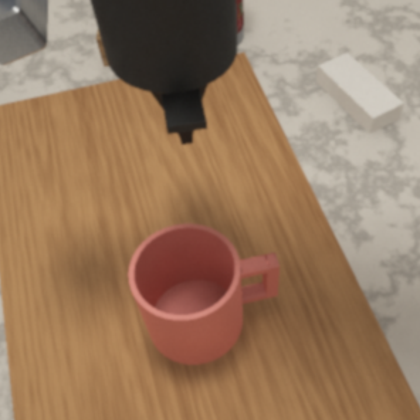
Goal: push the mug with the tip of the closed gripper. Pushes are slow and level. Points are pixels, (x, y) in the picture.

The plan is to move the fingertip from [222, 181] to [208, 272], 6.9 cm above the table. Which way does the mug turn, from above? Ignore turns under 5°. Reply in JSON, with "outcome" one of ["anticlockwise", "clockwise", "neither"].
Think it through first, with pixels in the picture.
In the picture, it goes mostly down.
The center of mass is at [199, 298]. Projected to the push's height, it's at [195, 274].
The push's line passes right of the center of mass.
Pushing down, right of the center of mass, turns it clockwise.
Answer: {"outcome": "clockwise"}
